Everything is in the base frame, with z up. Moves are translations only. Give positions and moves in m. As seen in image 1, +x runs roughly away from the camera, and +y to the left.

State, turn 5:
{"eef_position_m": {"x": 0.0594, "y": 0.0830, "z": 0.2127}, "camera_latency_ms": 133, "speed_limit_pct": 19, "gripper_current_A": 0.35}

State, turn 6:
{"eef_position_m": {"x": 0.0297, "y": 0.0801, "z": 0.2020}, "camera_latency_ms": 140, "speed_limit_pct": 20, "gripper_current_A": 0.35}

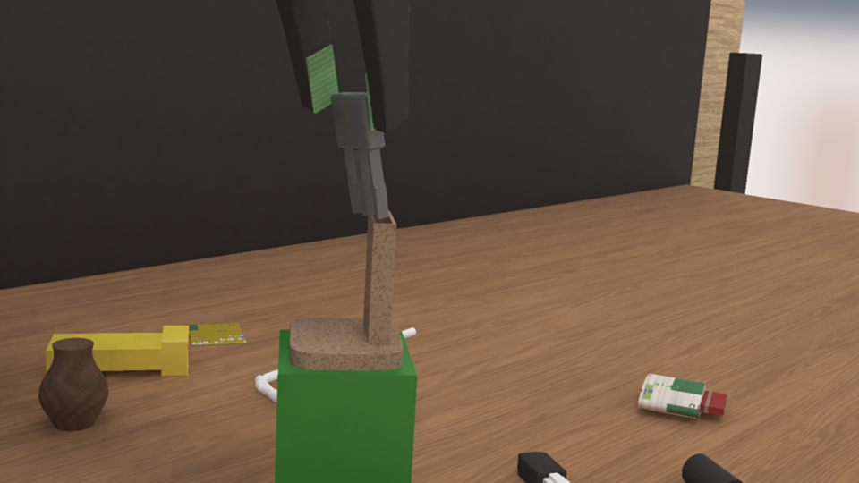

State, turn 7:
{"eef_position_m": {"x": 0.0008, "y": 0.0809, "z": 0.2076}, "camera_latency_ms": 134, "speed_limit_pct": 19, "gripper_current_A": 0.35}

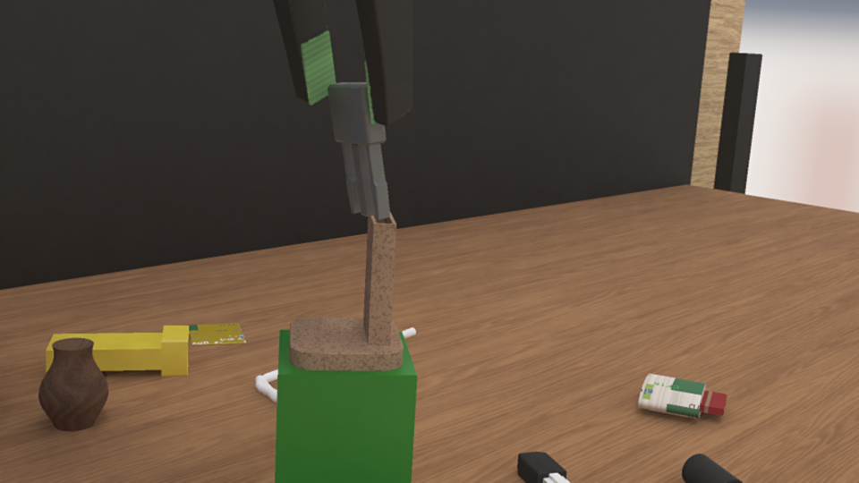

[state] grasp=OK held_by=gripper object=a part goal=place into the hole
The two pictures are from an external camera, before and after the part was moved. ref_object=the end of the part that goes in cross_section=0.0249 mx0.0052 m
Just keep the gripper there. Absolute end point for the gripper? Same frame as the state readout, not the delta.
{"x": 0.0008, "y": 0.0809, "z": 0.2076}
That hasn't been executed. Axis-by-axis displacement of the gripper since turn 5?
{"x": -0.0586, "y": -0.0021, "z": -0.0051}
